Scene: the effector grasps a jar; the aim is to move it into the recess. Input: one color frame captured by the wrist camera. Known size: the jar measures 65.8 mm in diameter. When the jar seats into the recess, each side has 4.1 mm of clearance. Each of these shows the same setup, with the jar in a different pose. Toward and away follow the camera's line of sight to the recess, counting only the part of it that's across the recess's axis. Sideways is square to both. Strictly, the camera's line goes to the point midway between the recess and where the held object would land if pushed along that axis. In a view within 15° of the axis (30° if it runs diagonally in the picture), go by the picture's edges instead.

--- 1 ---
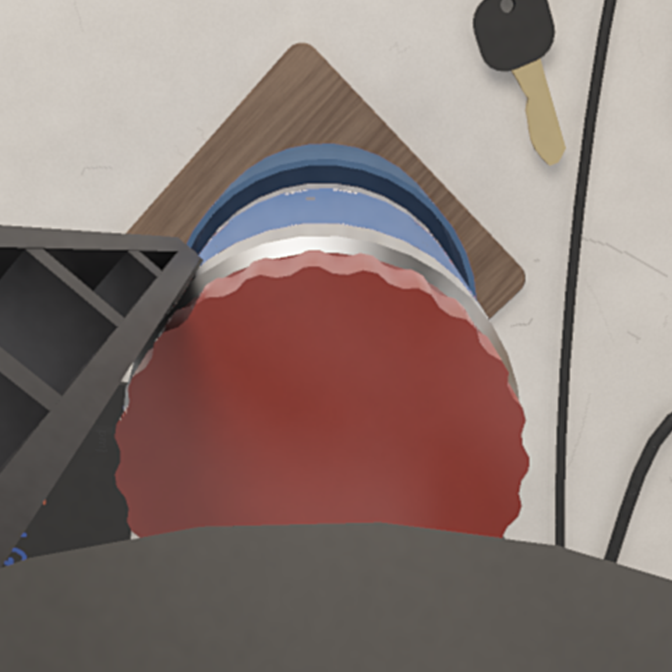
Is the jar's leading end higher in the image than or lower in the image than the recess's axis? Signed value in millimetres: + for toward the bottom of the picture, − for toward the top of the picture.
-1.5

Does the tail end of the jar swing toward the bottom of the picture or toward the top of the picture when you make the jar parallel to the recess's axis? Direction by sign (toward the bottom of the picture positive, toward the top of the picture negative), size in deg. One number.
0

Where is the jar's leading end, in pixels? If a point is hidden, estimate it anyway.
[323, 324]

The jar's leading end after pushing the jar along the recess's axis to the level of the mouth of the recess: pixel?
[323, 312]

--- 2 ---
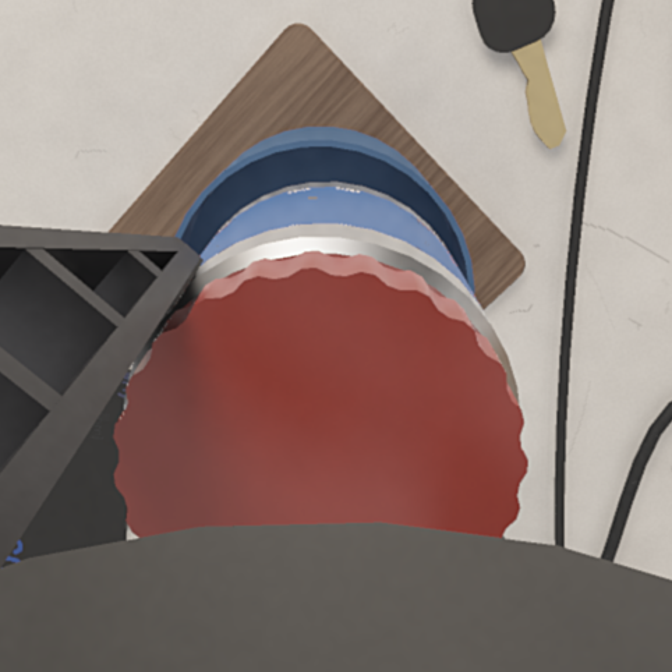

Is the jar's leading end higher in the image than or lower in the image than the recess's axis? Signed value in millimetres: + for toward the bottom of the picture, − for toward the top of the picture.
2.4

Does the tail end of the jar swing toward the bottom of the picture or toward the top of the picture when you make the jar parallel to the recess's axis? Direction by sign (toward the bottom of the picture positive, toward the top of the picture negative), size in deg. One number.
0

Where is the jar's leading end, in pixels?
[326, 323]

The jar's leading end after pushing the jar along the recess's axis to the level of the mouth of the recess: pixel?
[326, 311]

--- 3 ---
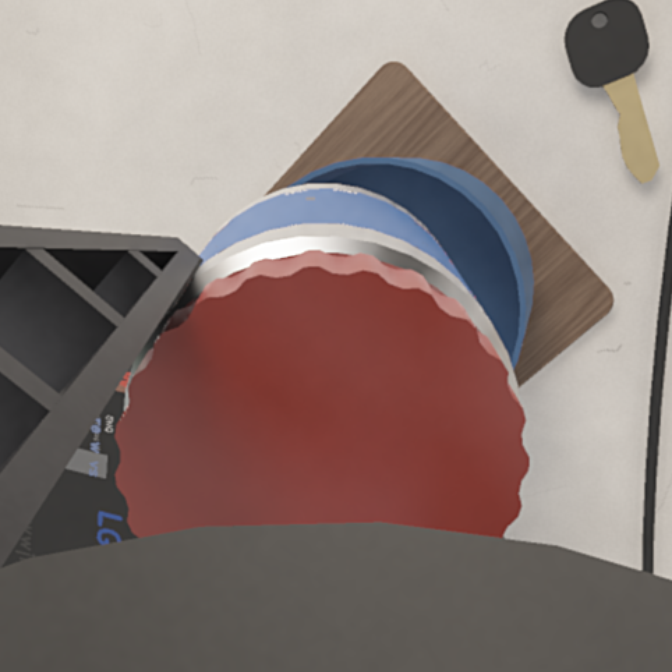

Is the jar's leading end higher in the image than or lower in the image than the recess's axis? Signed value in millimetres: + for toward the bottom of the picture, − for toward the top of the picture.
-0.2

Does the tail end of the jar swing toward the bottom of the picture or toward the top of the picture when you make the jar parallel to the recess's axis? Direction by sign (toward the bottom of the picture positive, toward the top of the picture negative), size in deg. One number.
-5

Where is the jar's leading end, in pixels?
[323, 324]

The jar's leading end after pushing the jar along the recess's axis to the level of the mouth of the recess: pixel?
[342, 311]

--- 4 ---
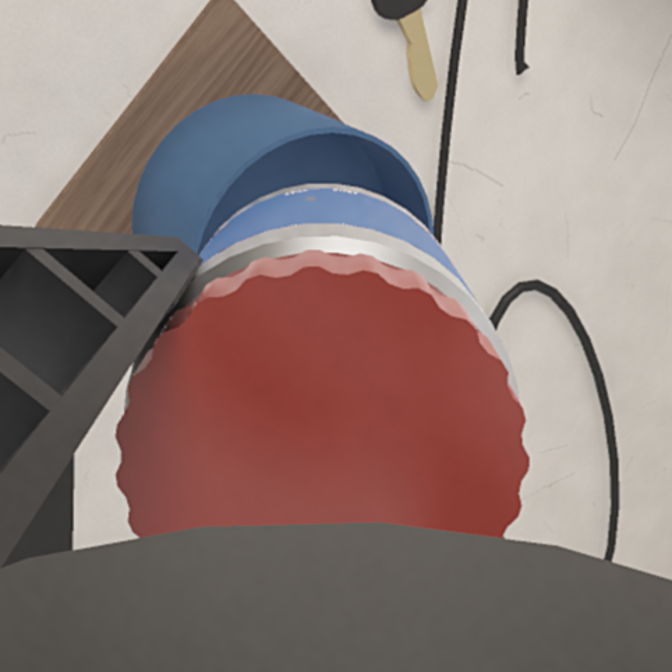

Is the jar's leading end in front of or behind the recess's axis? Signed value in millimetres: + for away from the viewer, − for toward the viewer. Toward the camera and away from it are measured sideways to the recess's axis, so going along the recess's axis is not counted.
-15.0

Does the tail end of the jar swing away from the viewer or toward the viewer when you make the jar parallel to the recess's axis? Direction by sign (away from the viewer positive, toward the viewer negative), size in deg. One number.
27

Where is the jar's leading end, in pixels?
[323, 324]

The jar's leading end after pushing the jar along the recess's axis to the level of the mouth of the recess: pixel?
[259, 273]

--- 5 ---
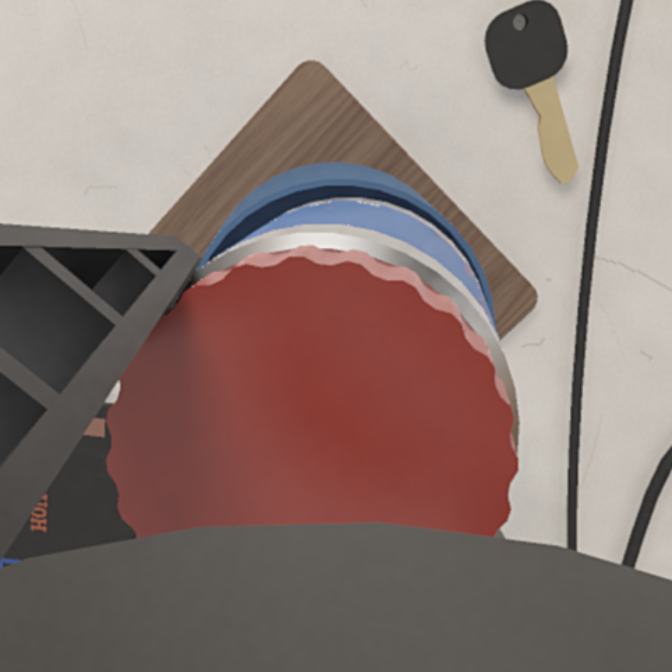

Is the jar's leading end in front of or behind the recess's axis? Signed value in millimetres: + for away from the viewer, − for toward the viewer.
-1.6

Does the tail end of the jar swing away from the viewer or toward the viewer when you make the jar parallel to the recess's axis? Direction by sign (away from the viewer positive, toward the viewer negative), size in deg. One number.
3

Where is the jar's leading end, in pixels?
[349, 338]

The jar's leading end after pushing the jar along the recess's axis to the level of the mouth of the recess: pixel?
[348, 333]

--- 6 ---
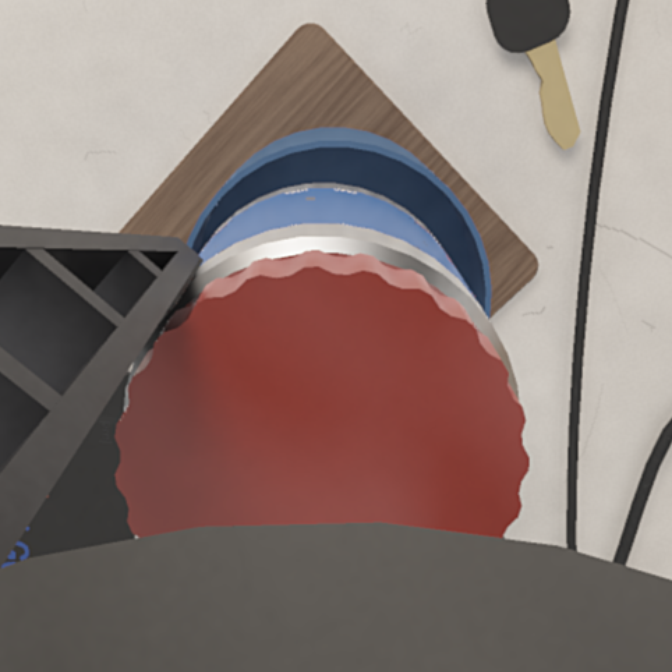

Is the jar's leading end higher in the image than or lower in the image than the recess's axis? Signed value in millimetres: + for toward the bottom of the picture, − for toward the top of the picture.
2.8

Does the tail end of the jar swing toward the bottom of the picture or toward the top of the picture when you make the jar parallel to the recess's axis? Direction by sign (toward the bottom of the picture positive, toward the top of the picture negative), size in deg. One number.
0

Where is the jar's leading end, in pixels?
[323, 324]

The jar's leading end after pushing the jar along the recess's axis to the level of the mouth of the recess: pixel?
[323, 315]

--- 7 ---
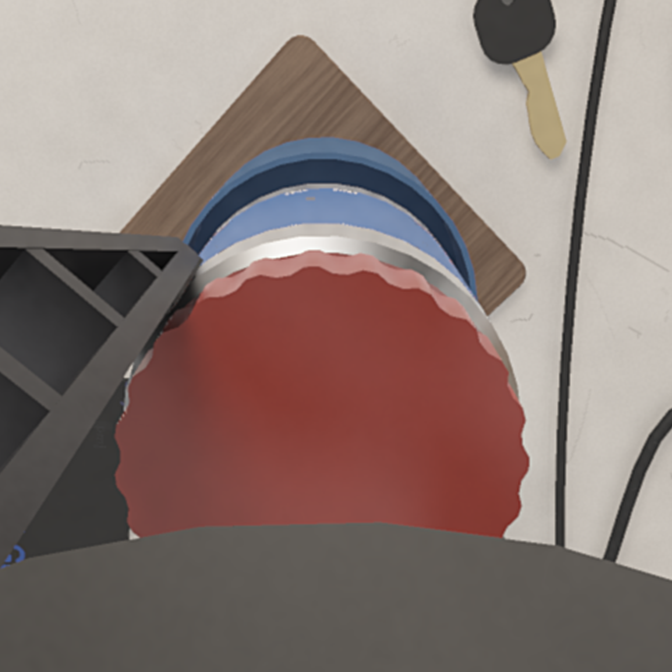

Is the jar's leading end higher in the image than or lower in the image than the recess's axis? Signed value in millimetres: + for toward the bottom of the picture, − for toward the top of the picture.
0.0

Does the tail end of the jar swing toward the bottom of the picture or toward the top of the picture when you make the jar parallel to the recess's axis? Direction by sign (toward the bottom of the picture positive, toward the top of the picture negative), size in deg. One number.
0

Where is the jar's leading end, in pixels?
[323, 324]

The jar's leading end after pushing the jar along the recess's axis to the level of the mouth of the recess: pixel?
[323, 312]

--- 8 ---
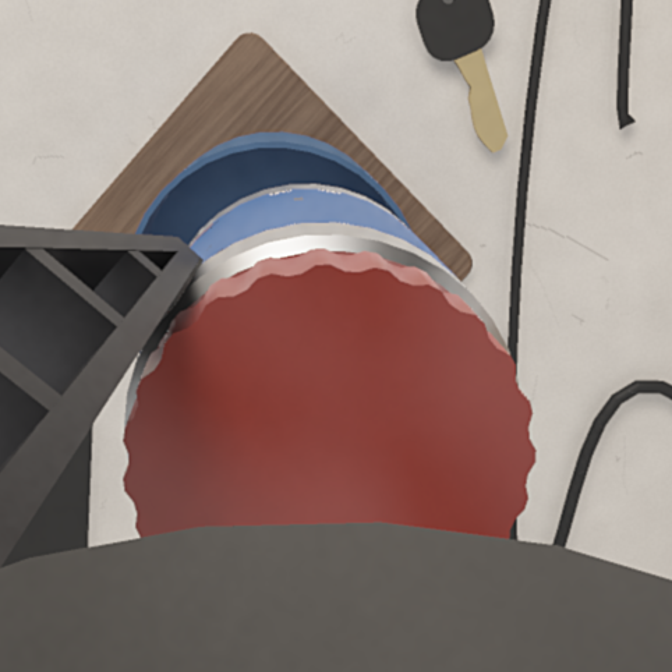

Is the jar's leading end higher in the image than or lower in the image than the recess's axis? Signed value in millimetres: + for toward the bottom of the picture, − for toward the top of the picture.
2.3

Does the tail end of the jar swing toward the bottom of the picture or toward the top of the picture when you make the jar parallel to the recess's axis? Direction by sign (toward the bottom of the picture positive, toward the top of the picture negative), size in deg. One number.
-1

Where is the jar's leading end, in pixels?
[305, 325]

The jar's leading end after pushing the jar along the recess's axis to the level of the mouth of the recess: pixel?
[303, 307]
